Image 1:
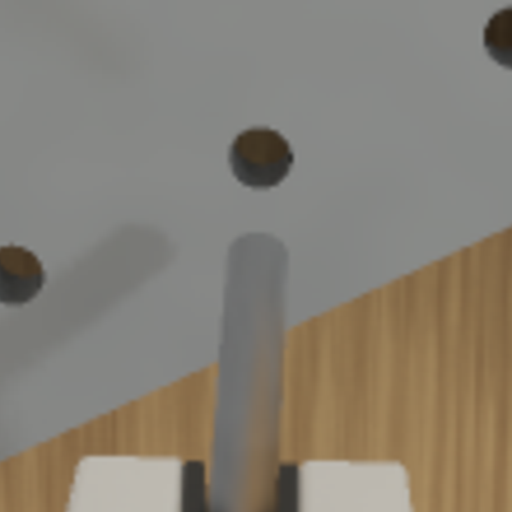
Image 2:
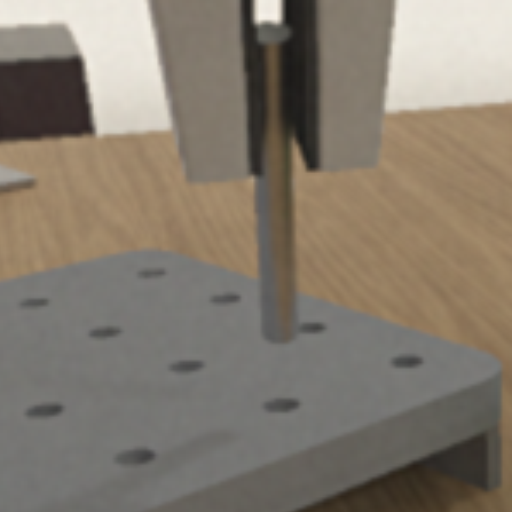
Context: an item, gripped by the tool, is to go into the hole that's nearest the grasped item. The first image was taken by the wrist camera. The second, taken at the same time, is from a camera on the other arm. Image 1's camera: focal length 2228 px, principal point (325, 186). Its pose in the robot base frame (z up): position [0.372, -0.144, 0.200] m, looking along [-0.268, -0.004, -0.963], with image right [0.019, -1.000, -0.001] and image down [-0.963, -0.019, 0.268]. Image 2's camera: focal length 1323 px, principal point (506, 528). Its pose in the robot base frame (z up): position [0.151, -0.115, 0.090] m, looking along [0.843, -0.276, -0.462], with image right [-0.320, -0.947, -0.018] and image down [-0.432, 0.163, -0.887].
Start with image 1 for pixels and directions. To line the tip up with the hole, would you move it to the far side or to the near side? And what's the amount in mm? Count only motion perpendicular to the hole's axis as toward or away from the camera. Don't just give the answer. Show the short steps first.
Image 1: tip at (257, 256), hole at (260, 158)
Image 2: tip at (280, 332), hole at (281, 405)
Let g be the gap along the axis, d the offset away from image 1's camera, and s the offset to the right in image 1
s ≈ 0.6 mm
In image 1 it looks 7.7 mm out along the axis: 0.26 g + 0.97 d - 0.01 s = 7.7
In image 2 it looks 9.7 mm out along the axis: 0.93 g - 0.37 d + 0.02 s = 9.7
Solving: g = 12.3 mm, d = 4.7 mm
Answer: 4.7 mm to the near side
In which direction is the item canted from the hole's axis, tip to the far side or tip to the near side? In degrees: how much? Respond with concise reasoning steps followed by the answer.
If it were straight, the item would be seen about 17° from end-on
It's seen about 39° from end-on
Its rear end leans 39 - 17 = 22° to the far side, so its tip points to the near side
Answer: 22° to the near side
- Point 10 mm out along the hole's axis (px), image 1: (256, 190)
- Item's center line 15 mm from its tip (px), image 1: (250, 384)
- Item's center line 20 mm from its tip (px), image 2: (275, 204)
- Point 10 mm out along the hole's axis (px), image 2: (274, 337)
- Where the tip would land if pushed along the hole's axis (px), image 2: (288, 417)
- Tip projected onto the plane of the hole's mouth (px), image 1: (262, 213)
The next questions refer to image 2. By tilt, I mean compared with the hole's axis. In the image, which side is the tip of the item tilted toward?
Left
